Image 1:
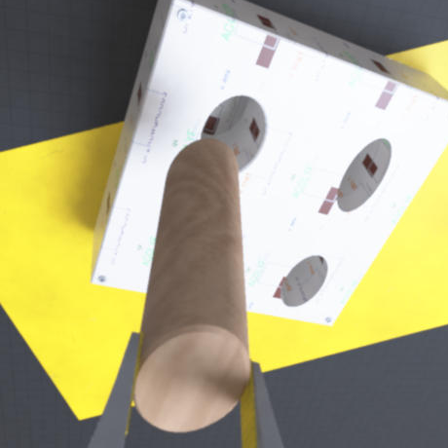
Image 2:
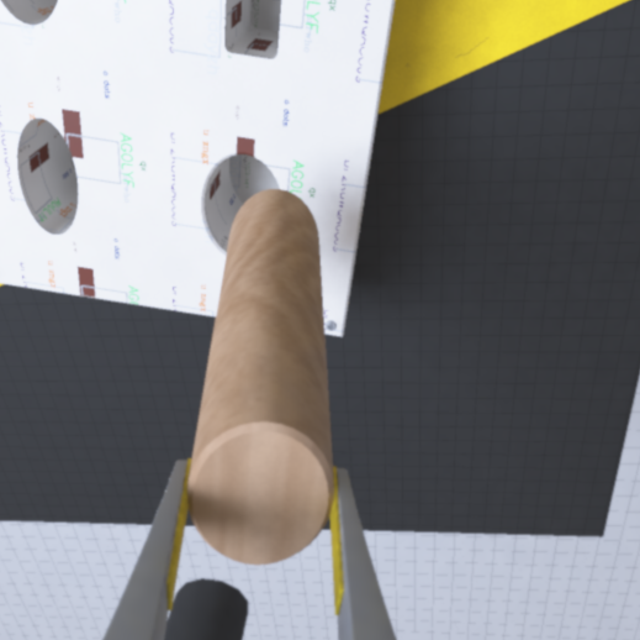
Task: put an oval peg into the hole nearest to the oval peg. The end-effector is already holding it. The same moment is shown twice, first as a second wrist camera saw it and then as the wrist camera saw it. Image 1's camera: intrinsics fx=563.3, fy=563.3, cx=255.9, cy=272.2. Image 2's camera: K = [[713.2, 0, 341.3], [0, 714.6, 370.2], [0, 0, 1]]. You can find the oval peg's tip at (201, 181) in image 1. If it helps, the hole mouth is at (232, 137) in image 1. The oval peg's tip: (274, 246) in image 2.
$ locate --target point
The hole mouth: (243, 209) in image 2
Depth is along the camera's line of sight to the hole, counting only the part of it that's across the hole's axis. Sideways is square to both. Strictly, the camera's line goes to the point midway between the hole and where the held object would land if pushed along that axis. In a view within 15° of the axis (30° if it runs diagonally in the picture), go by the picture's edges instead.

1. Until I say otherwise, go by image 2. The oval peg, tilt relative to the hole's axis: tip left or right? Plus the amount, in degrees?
7.7° left

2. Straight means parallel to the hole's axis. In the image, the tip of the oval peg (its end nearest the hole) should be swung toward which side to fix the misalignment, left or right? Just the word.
right

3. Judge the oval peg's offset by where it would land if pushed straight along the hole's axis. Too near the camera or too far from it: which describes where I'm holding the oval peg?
Too near the camera.

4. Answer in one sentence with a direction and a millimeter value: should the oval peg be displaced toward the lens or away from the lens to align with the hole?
It should be displaced 11.9 mm away from the lens.

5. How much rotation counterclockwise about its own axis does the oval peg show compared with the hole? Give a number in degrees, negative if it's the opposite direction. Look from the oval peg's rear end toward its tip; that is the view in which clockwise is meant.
0.2
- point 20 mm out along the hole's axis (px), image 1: (239, 157)
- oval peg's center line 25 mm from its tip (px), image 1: (199, 212)
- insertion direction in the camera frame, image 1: [-0.18, -0.63, 0.76]
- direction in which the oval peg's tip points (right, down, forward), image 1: [-0.05, -0.60, 0.80]
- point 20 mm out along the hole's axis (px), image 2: (231, 232)
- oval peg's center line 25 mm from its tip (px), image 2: (272, 284)
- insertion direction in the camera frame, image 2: [0.09, -0.58, 0.81]
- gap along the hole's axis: 39.5 mm
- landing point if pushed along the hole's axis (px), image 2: (291, 200)
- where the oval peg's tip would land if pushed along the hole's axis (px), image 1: (192, 139)

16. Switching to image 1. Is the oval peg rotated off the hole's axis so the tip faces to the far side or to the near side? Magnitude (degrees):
4.6° to the far side

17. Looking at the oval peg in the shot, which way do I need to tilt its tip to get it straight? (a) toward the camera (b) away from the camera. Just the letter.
a
